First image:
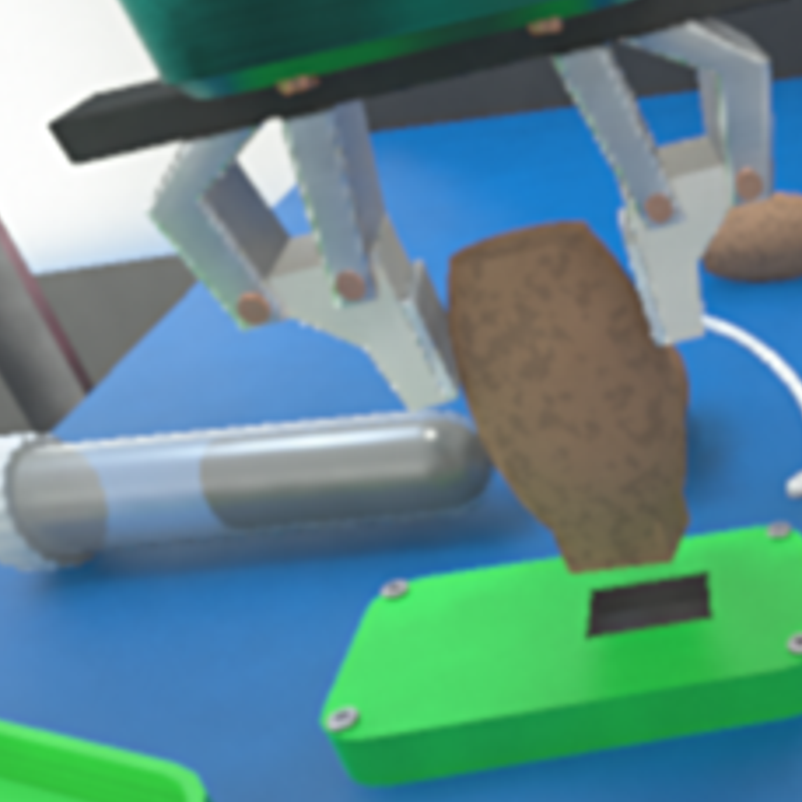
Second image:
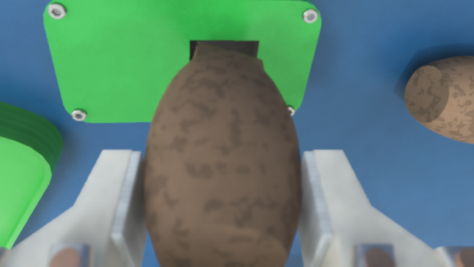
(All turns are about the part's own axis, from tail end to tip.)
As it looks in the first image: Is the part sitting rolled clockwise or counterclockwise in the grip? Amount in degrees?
Clockwise, 18.4 degrees

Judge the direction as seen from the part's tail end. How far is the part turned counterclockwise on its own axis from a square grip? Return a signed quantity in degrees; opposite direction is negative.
-18.4

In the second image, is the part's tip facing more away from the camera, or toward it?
Away

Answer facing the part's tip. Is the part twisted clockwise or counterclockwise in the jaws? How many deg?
Counterclockwise, 18.4 degrees
